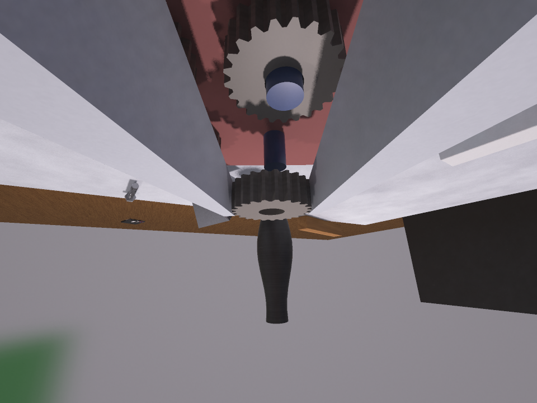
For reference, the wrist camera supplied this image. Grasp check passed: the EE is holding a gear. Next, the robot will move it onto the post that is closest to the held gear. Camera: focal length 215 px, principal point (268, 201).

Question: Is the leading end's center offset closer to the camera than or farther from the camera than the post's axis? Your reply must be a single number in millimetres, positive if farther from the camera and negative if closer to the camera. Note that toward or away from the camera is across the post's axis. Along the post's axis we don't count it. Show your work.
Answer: Leading end at (270, 185), post at (275, 167)
Gap along the axis ≈ 13.4 mm
Pushed straight on, it lands at (270, 165)
Its miss has a component of 2.5 px closer to the camera
Scale that way ≈ 0.75 px/mm
Offset = 2.5 / 0.75 = 3.3 mm
Final answer: -3.3

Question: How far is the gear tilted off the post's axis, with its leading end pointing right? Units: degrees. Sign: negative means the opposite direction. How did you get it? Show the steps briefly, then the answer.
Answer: Leading end at (270, 185)
10 mm back along its center line: (271, 202)
If it were straight, that would be at (271, 202)
The difference has a component of 0.0 px left
At about 1.76 px/mm, that's 0.0 / 1.76 = 0.0 mm
Its tail end leans asin(0.0 / 10) = 0° that way
Final answer: 0
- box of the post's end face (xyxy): [264, 162, 286, 172]
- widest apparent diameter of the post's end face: 22 px
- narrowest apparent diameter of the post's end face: 10 px
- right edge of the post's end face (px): (286, 167)
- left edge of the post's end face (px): (264, 167)
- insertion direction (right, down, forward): [-0.02, -0.95, 0.30]
